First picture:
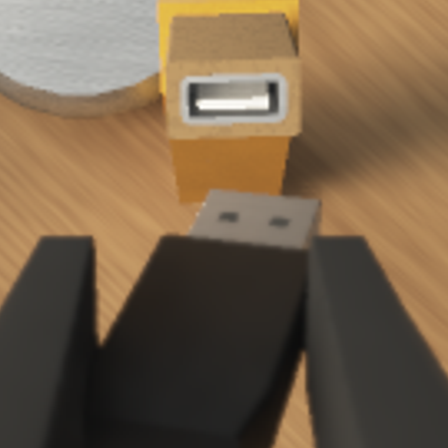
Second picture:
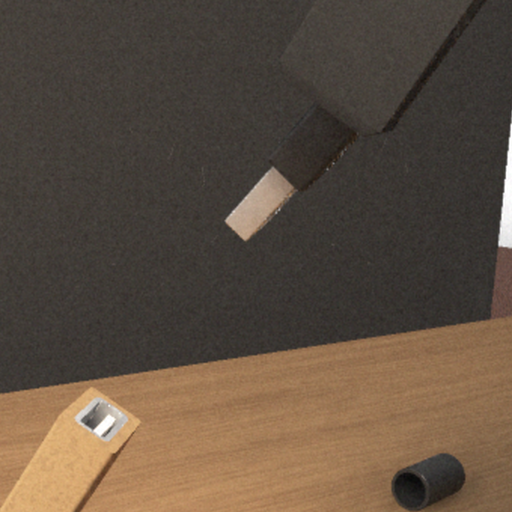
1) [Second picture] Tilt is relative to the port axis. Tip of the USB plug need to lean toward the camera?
Yes

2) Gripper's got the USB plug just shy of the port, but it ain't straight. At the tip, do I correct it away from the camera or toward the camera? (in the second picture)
Toward

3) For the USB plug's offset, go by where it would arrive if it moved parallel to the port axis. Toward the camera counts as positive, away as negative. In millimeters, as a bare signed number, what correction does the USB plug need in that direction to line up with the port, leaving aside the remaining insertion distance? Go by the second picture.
2.4

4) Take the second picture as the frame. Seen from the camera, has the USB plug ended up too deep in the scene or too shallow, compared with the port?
Too deep

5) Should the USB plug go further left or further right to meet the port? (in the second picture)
left

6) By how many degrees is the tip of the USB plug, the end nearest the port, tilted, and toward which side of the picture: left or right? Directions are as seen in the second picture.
7.7° to the left

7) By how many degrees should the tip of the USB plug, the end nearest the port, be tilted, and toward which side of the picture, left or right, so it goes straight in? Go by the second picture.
7.7° to the right
